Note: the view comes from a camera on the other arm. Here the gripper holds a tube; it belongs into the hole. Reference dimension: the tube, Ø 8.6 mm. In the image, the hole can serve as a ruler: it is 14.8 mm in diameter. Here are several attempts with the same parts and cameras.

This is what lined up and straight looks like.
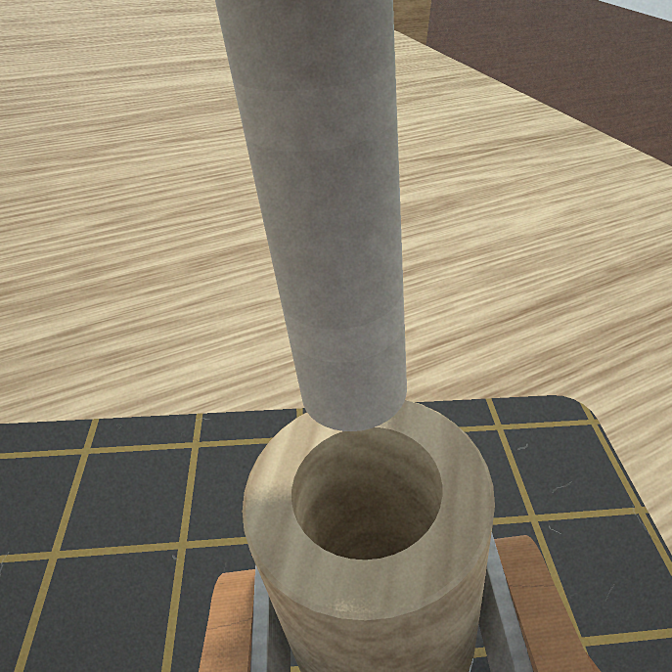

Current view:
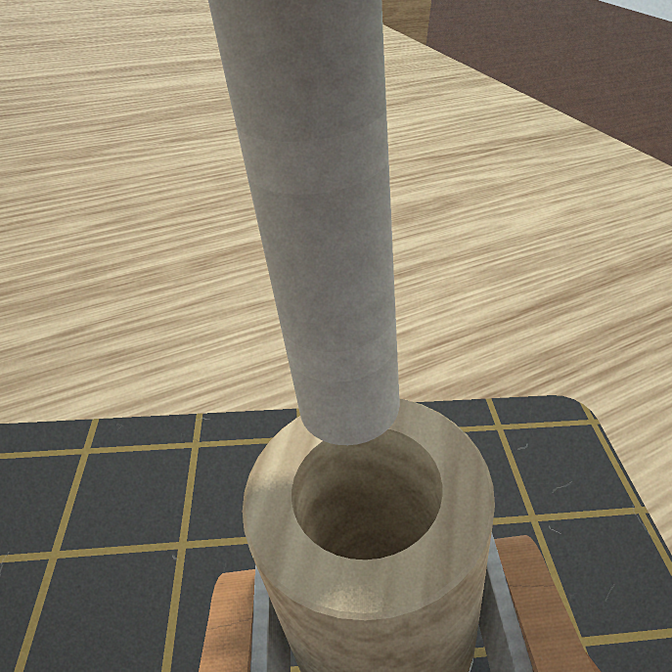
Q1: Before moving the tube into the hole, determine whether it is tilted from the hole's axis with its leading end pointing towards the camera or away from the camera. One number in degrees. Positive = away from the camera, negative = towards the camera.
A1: 0.1
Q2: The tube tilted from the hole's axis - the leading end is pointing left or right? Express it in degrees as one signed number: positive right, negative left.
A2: -0.2
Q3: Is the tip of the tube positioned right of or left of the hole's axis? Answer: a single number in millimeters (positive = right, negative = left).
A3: -0.5
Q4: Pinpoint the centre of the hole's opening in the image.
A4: (366, 486)
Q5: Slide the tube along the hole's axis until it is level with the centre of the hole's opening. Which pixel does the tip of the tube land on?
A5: (359, 479)
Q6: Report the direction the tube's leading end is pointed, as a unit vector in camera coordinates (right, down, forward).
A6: [0.08, 0.76, 0.65]

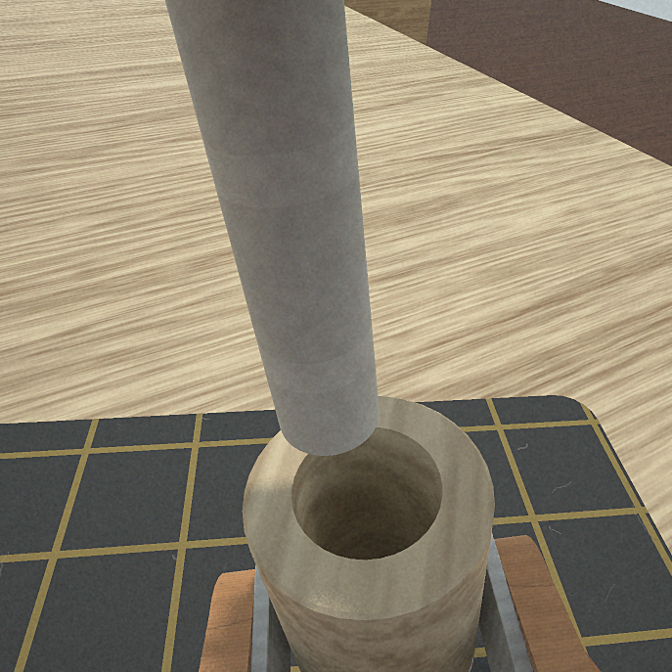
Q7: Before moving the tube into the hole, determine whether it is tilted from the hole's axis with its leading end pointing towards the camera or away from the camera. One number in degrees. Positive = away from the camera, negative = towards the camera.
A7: 0.0
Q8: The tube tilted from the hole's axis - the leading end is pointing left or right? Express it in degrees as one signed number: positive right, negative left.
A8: 0.0
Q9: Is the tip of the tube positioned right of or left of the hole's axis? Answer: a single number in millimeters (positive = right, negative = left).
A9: -2.4
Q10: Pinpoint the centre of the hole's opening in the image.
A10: (366, 486)
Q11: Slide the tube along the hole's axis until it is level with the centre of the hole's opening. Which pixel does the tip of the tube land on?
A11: (341, 486)
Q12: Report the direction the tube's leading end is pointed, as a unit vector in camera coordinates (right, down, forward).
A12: [0.09, 0.76, 0.65]

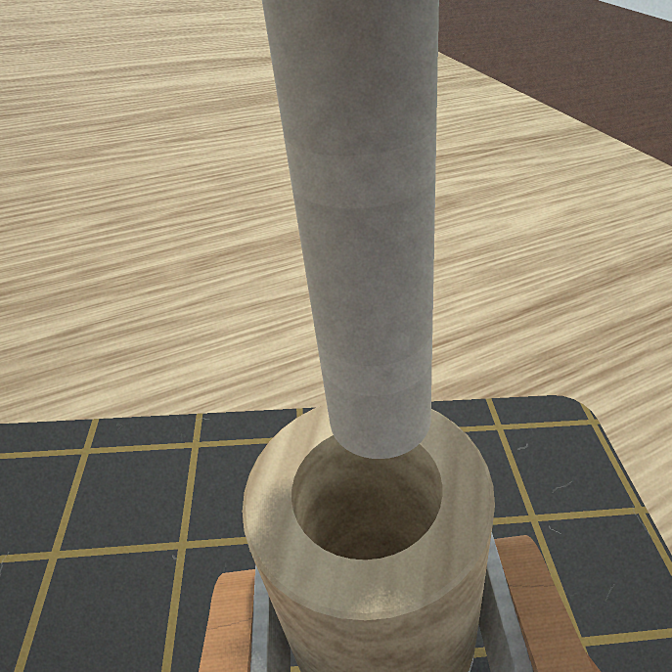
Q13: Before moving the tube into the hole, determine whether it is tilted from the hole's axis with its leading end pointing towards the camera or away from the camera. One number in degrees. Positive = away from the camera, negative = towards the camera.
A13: -0.3
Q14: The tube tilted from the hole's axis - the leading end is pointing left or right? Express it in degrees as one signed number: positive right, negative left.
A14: -0.6
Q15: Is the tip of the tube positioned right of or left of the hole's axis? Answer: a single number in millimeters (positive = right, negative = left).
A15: 1.9
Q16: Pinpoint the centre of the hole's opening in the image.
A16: (366, 486)
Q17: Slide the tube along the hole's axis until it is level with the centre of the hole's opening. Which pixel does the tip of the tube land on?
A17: (386, 487)
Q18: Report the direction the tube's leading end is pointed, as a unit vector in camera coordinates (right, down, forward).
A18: [0.08, 0.76, 0.64]

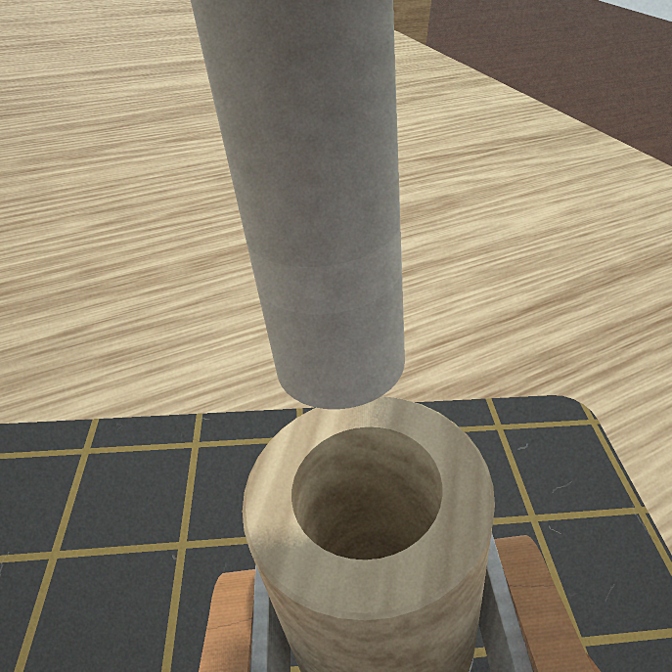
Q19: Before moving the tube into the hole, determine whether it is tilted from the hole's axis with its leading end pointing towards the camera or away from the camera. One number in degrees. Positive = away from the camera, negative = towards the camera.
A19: -1.9
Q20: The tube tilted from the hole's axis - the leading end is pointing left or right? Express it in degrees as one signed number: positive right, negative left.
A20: -0.5
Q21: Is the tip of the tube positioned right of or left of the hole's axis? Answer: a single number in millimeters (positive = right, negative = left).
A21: -0.7
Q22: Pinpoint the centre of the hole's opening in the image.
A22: (366, 486)
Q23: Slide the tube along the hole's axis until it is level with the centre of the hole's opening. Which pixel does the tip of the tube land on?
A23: (364, 528)
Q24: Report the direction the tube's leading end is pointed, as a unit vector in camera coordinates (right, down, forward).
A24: [0.08, 0.78, 0.62]

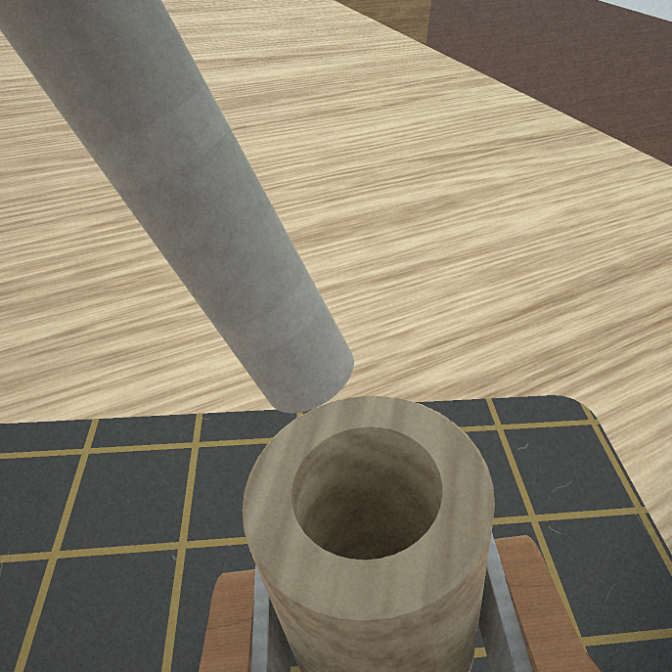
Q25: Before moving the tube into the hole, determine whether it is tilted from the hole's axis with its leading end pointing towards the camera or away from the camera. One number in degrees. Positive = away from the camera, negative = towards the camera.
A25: -3.6
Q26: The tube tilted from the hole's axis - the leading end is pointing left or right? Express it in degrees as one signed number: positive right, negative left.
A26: 16.4
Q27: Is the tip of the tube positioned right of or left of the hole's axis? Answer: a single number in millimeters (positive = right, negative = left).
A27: -3.6
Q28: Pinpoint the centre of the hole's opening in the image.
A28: (366, 486)
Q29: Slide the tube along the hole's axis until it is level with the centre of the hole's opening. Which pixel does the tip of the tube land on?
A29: (325, 454)
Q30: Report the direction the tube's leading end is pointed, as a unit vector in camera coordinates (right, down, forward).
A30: [0.37, 0.72, 0.59]
